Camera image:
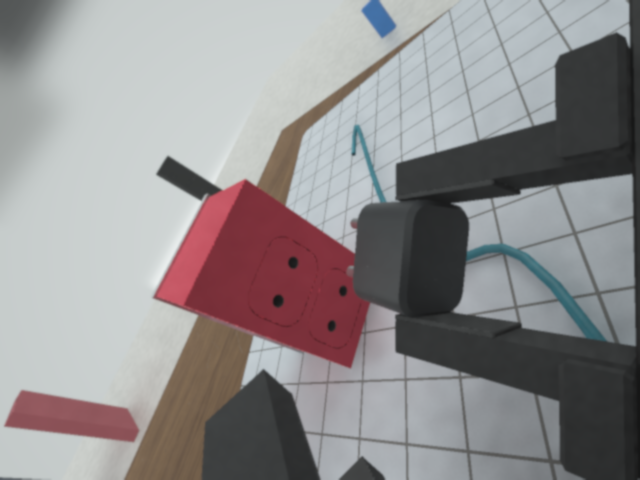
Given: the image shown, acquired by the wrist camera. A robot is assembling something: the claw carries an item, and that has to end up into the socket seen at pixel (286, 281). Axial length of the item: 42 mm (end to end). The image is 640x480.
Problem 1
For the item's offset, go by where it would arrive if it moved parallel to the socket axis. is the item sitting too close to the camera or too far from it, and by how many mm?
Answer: too far from the camera, 9.8 mm
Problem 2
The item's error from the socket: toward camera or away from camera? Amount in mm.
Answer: Away from camera, 9.8 mm.
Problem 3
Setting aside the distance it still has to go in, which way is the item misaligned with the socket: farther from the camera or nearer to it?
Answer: Farther
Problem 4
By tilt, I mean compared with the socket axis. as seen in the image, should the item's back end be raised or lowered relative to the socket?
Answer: it should be raised.
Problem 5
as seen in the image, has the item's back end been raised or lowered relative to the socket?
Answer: it's been lowered.
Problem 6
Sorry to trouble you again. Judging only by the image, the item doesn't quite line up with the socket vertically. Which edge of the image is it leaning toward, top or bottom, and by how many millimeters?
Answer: Top, 14.2 mm
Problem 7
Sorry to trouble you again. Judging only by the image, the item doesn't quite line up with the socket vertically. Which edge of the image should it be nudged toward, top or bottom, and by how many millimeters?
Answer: Bottom, 14.2 mm
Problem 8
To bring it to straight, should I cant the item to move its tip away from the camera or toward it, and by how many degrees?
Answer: Tip toward the camera, 8°
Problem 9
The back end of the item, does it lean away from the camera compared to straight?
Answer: No
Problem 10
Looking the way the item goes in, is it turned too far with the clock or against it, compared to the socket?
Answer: Against it
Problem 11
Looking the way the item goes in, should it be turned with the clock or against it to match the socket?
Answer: With it
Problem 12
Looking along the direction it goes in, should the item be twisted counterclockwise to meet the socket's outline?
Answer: No.
